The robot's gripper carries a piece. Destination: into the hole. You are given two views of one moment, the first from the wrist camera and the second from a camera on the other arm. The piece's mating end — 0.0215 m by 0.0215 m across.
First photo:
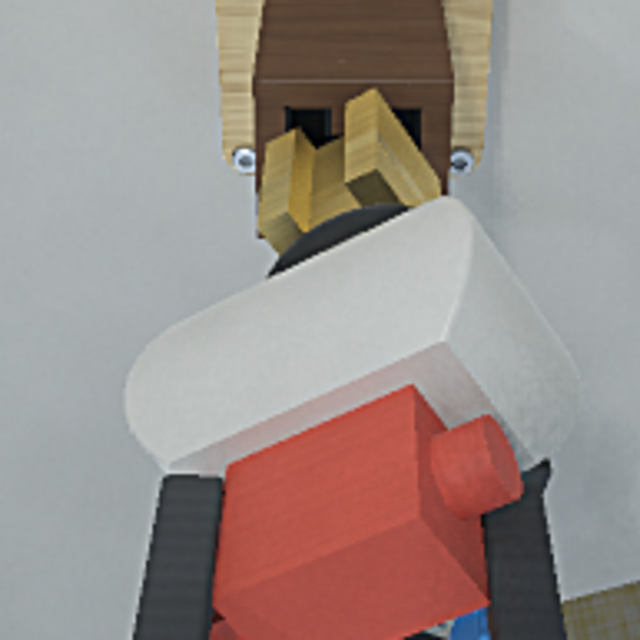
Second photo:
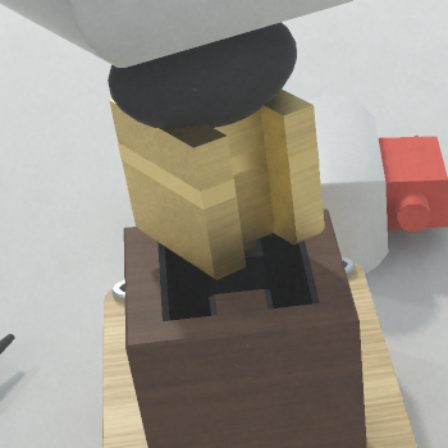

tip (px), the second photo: (231, 232)
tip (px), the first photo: (353, 158)
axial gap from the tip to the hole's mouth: 4.6 mm
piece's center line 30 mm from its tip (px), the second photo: (205, 58)
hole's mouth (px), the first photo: (352, 163)

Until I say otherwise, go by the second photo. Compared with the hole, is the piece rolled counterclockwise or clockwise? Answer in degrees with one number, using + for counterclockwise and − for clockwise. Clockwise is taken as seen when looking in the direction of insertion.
+32

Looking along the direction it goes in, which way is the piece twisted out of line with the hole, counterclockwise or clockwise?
It's twisted 32° counterclockwise out of line.

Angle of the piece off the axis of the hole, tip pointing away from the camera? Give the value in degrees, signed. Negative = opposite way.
-1

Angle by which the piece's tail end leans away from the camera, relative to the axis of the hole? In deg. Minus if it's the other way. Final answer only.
+1

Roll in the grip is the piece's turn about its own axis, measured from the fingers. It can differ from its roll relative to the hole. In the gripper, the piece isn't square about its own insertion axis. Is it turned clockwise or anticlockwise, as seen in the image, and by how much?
anticlockwise, 32°

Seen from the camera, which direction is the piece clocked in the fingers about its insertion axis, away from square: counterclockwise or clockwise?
counterclockwise

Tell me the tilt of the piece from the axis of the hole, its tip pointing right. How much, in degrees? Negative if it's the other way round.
0
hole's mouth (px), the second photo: (236, 270)

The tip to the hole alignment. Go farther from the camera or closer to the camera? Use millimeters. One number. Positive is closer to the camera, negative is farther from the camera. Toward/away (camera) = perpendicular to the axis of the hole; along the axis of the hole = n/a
+4.7

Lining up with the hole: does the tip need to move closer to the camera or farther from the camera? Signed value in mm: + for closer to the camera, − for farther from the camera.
+4.7
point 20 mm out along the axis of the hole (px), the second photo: (221, 162)
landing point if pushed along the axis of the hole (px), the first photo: (353, 142)
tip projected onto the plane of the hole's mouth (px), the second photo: (234, 255)
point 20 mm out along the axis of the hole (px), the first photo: (352, 239)

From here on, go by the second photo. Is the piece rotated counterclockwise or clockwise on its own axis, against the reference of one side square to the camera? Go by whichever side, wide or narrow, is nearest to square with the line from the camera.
counterclockwise
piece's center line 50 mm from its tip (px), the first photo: (351, 383)
